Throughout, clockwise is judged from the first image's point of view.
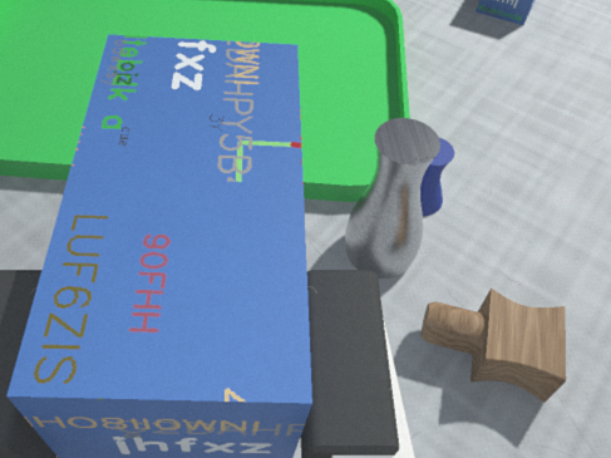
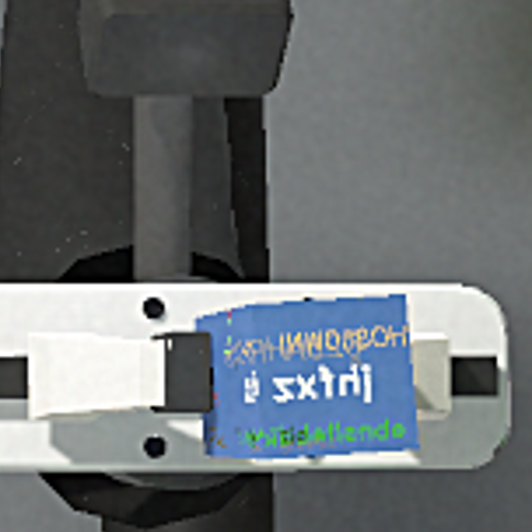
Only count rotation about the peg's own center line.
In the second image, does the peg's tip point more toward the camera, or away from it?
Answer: Toward
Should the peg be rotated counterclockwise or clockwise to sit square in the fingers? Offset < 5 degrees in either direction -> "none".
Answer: none
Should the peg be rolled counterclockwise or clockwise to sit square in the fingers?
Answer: Counterclockwise
